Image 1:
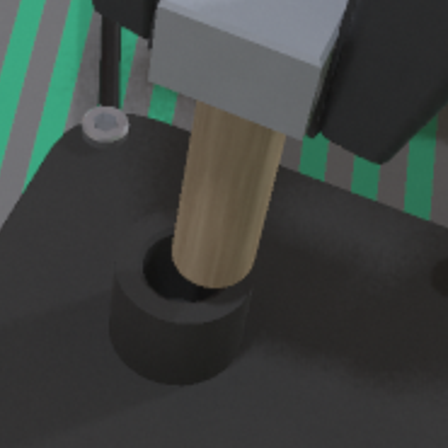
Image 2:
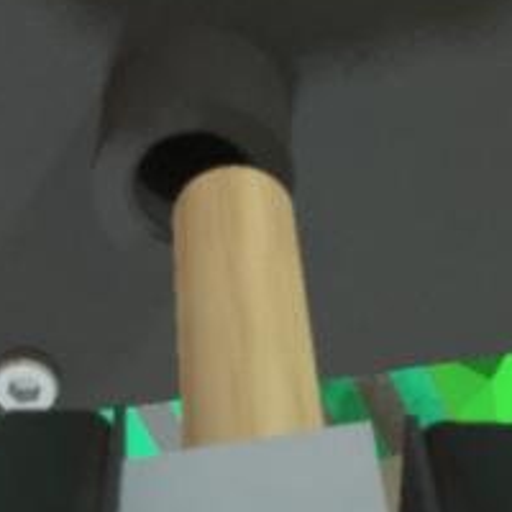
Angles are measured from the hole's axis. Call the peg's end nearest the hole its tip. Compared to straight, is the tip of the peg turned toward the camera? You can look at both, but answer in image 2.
Yes
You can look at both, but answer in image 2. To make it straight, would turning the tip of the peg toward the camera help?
No
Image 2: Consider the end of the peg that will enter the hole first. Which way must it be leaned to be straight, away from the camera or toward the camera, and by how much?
Away from the camera, 2.8°
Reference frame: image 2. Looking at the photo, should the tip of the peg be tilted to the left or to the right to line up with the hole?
To the right.
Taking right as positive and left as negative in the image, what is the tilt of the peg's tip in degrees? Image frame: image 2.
-2.4°
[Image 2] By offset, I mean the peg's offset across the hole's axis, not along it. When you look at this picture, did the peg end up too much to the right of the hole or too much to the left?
right
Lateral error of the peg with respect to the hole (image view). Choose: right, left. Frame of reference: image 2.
Right
